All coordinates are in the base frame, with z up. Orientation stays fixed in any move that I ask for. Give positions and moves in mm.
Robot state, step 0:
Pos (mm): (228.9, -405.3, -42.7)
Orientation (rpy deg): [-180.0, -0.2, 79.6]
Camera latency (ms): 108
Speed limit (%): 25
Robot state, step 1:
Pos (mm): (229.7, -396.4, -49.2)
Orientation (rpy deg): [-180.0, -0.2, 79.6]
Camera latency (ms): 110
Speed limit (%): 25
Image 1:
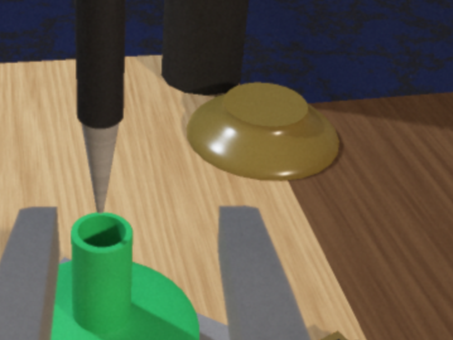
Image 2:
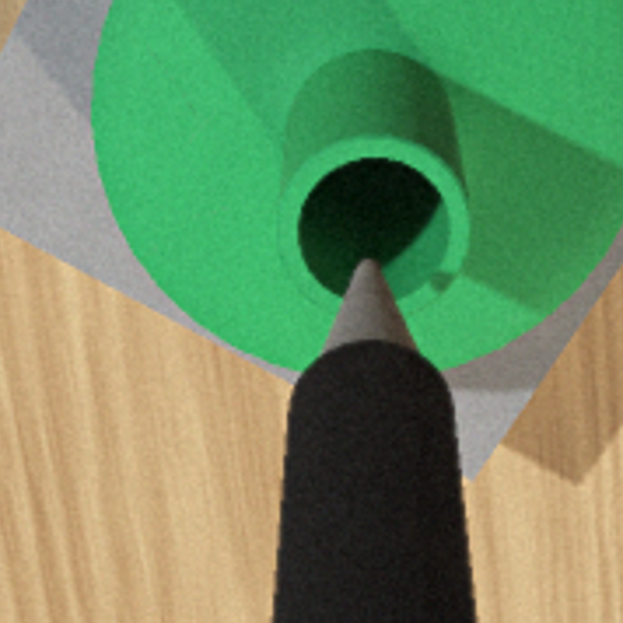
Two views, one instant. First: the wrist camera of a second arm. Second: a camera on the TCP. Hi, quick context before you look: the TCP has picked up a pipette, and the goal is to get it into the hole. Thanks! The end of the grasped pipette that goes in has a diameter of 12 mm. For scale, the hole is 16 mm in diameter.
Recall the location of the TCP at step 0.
(228.9, -405.3, -42.7)

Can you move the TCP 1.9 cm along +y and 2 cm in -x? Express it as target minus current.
(-20.0, 19.0, 0.0)
